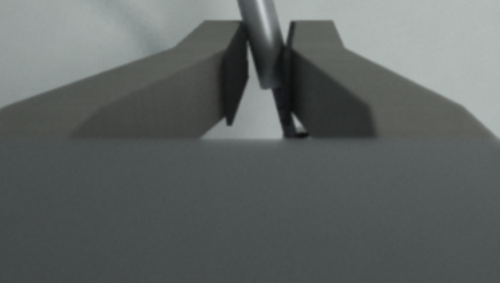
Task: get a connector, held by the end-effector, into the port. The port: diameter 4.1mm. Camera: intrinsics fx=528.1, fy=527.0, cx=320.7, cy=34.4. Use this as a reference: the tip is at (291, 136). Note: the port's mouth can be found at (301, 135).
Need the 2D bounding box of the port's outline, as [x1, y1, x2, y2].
[293, 131, 309, 139]

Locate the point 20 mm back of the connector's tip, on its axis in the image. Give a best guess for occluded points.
(271, 60)

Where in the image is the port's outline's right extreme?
(309, 135)

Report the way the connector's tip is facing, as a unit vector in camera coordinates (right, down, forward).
[0.24, 0.96, 0.15]

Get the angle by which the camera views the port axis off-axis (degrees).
63

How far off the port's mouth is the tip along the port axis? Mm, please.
0 mm

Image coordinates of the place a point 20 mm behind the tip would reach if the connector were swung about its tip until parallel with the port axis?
(287, 61)

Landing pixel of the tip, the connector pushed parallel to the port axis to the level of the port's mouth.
(291, 138)

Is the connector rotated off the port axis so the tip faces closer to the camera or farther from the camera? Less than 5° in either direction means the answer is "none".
Closer

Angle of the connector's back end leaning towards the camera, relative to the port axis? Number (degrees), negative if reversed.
-9

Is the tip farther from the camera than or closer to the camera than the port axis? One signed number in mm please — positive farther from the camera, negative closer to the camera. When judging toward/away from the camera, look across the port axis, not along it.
-1

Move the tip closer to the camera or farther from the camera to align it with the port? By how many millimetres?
1 mm farther

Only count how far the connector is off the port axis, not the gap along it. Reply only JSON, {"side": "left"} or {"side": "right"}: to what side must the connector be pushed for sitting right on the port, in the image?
{"side": "right"}

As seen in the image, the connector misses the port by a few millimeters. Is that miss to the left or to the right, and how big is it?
To the left, 3 mm

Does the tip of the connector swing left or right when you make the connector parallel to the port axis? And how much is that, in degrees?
12° left

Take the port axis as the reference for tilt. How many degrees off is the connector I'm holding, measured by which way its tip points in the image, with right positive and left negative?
12°
